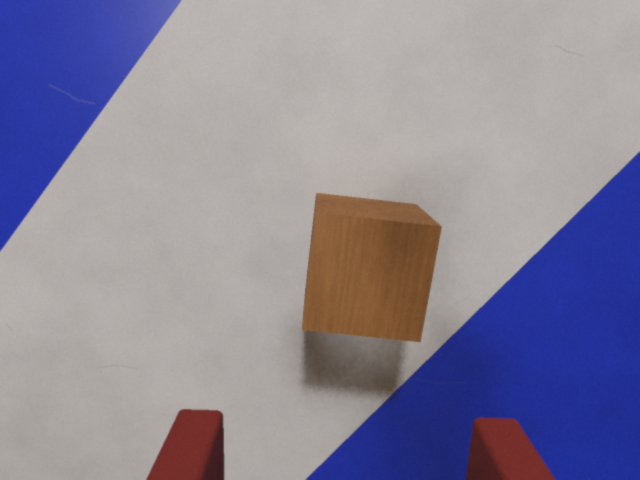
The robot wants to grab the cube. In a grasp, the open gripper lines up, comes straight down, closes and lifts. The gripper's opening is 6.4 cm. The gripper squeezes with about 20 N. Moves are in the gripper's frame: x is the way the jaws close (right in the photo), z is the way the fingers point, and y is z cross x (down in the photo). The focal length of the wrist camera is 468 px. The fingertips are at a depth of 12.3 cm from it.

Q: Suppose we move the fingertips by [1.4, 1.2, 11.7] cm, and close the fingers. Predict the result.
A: It's held firmly, and lifts cleanly.

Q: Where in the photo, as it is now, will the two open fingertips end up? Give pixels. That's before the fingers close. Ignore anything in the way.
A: [297, 311] and [421, 315]

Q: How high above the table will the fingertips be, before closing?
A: 2.1 cm

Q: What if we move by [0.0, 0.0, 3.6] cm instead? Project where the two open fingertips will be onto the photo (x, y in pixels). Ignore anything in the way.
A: [245, 373] and [435, 379]
